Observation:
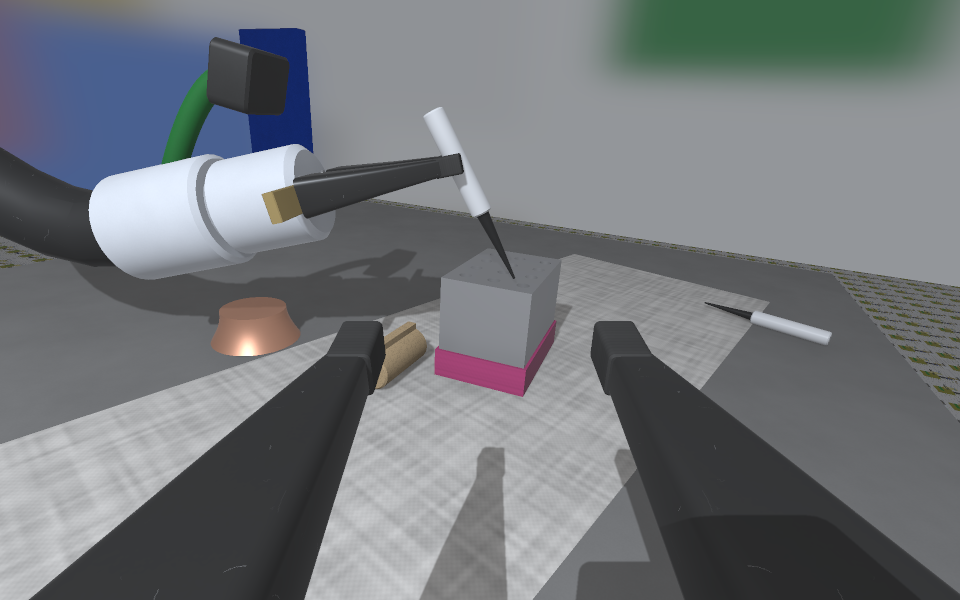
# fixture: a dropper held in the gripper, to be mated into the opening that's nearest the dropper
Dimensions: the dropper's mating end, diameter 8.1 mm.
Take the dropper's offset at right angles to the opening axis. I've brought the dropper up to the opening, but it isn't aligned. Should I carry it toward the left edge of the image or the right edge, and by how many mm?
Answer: The right edge, 6.1 mm
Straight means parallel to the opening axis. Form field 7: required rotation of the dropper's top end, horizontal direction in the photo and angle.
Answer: Right, 30°
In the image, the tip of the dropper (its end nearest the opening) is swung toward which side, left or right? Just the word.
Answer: right
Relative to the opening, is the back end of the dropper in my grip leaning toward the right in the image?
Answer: No
